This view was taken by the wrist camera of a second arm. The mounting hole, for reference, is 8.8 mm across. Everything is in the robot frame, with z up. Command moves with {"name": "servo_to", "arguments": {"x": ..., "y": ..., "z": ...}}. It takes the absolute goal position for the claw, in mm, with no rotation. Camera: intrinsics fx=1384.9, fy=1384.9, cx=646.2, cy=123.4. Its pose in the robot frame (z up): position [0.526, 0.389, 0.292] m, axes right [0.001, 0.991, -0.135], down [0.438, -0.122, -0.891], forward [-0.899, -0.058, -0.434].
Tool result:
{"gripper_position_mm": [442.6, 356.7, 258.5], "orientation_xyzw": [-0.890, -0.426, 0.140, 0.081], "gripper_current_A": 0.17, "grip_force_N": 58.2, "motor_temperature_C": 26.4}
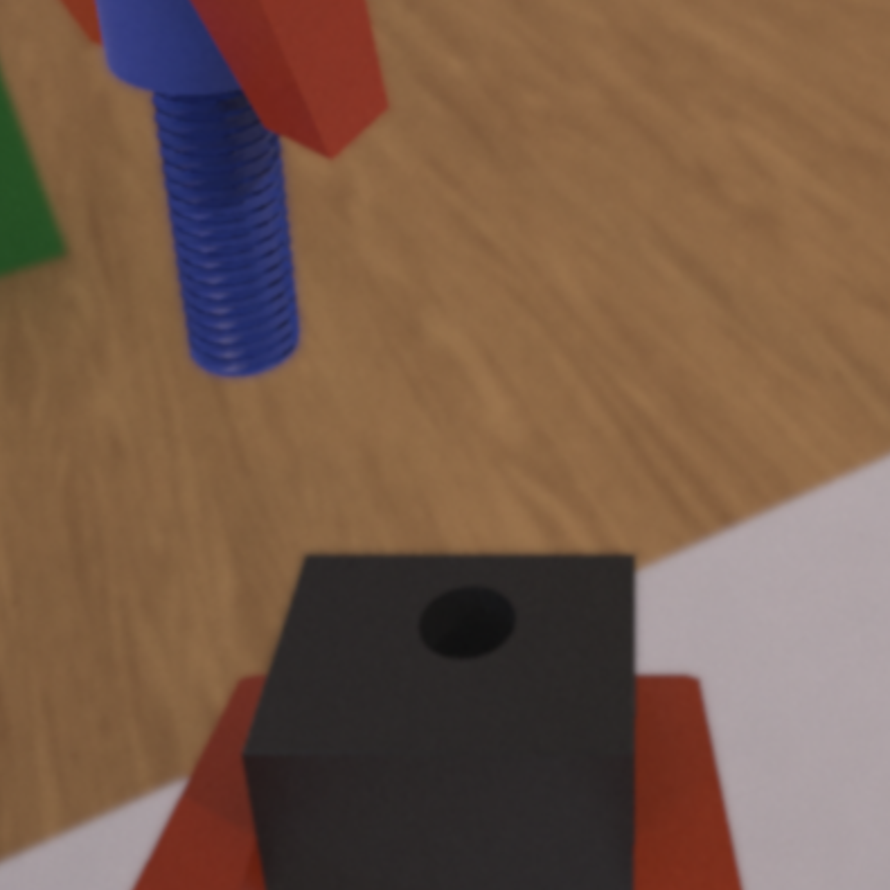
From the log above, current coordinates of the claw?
[442.6, 356.7, 258.5]

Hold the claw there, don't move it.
{"name": "servo_to", "arguments": {"x": 442.6, "y": 356.7, "z": 258.5}}

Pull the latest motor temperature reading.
26.4 C
